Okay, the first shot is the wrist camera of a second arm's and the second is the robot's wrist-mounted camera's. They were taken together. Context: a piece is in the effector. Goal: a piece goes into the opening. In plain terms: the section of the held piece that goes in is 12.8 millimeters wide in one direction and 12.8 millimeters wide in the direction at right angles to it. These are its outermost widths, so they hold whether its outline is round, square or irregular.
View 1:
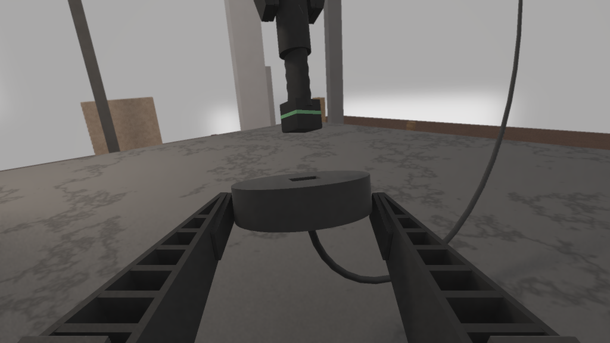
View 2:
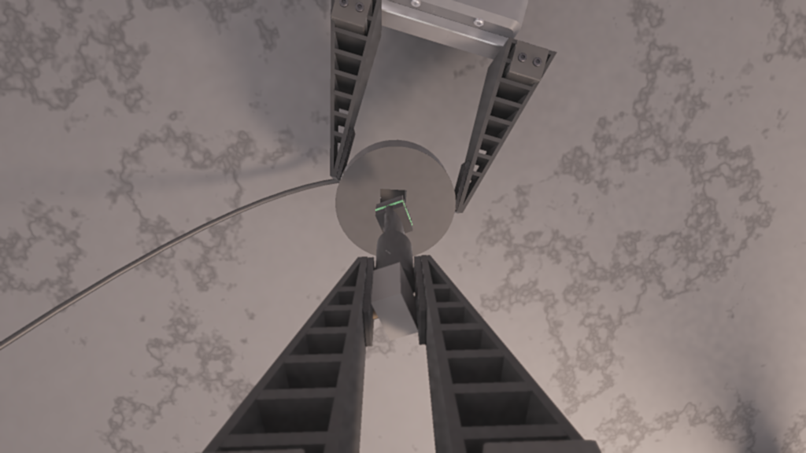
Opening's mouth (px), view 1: (305, 178)
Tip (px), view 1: (302, 130)
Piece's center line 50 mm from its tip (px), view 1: (291, 16)
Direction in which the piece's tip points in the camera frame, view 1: [0.09, 1.00, 0.02]
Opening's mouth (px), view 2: (392, 201)
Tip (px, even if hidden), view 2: (394, 211)
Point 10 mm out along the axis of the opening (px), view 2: (393, 208)
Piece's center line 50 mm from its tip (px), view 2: (394, 271)
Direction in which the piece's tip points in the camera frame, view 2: [-0.03, -0.46, 0.89]
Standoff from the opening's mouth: 21 mm
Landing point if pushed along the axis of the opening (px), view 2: (393, 195)
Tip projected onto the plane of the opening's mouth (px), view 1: (306, 179)
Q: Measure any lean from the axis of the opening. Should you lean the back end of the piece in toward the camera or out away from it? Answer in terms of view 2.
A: toward
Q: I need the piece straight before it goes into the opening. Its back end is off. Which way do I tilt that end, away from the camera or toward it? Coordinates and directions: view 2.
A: Toward the camera.
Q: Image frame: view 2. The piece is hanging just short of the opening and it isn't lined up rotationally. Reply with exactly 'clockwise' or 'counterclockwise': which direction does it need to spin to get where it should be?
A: clockwise
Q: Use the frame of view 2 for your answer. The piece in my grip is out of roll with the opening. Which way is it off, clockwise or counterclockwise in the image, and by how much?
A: Counterclockwise, by 24°.
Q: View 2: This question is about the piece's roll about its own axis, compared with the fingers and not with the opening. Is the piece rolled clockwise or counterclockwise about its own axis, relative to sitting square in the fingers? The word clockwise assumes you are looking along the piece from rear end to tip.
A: Counterclockwise
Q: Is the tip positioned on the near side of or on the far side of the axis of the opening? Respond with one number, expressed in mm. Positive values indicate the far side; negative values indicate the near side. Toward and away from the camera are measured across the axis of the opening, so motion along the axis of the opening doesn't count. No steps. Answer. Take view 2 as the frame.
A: -3
